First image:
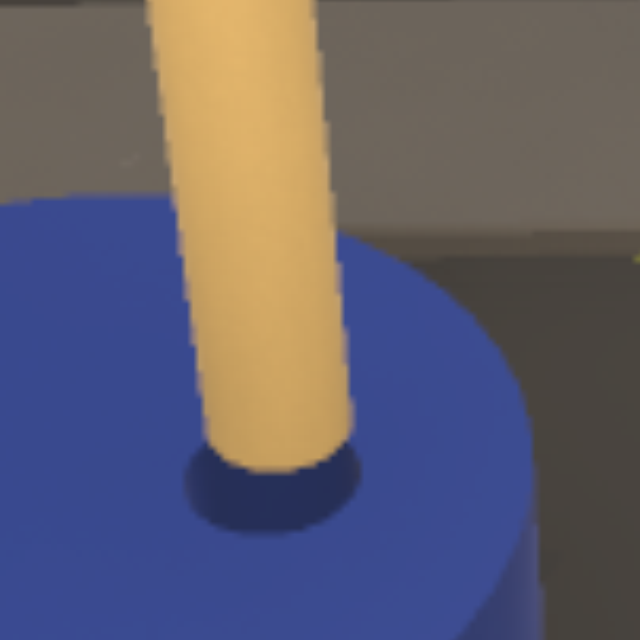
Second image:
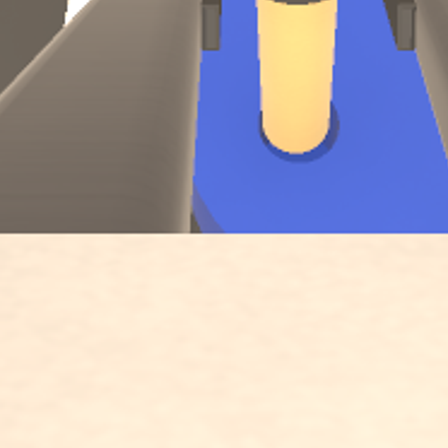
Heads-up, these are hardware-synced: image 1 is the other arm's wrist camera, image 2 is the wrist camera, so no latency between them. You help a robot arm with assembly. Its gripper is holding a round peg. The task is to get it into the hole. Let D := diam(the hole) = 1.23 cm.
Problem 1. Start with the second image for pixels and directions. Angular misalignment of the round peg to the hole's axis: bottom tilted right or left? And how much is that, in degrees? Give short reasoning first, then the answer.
Bottom at [295, 121]
30 mm back along its center line: [296, 43]
If it were straight, that would be at [300, 43]
The difference has a component of 3.5 px left
At about 7.6 px/mm, that's 3.5 / 7.6 = 0.5 mm
Its tail end leans asin(0.5 / 30) = 1° that way, so its bottom points right
=> 1 degree right
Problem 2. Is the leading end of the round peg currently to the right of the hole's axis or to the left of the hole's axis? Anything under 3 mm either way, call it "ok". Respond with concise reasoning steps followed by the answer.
Bottom at [295, 121], hole at [298, 123]
Gap along the axis ≈ 3.9 mm
Pushed straight in, it lands at [295, 130]
Its miss has a component of 3.3 px left
Scale that way ≈ 6.59 px/mm
Offset = 3.3 / 6.59 = 0.5 mm
=> ok
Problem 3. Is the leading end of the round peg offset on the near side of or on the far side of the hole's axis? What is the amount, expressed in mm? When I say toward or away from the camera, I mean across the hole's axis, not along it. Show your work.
The second image: bottom at [295, 121], hole at [298, 123]
The first image: bottom at [279, 424], hole at [272, 476]
Let g be the gap along the axis, d the offset away from the second image's camera, and s the offset to the right in the second image
s ≈ -0.5 mm
In the second image it looks 0.4 mm out along the axis: 0.34 g + 0.94 d = 0.4
In the first image it looks 3.4 mm out along the axis: 0.78 g - 0.53 d + 0.34 s = 3.4
Solving: g = 3.9 mm, d = -1.0 mm
=> 1.0 mm to the near side
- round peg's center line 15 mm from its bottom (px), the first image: [257, 238]
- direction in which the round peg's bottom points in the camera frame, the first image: [0.01, 0.67, 0.74]
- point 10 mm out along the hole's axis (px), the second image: [300, 100]
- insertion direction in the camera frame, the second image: [0.02, 0.48, 0.88]
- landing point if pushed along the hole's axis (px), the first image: [285, 469]
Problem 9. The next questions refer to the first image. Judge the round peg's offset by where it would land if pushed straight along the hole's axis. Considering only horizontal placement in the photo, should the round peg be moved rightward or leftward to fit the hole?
It should be moved leftward.
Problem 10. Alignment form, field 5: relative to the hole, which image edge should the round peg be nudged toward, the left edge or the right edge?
Left edge
